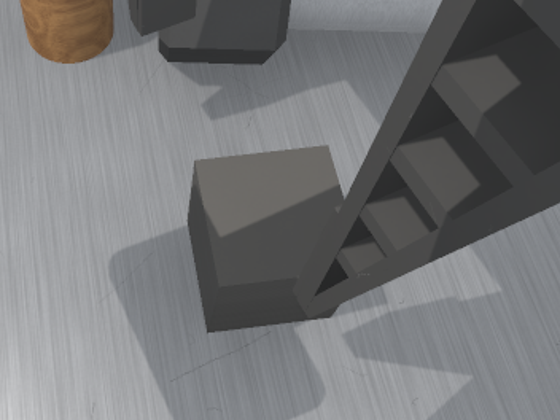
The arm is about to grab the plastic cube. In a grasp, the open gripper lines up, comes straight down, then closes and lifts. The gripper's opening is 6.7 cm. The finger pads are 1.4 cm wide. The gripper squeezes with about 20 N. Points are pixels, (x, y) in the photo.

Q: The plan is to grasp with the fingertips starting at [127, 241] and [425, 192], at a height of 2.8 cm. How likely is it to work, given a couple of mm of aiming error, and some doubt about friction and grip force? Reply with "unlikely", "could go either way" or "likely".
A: could go either way
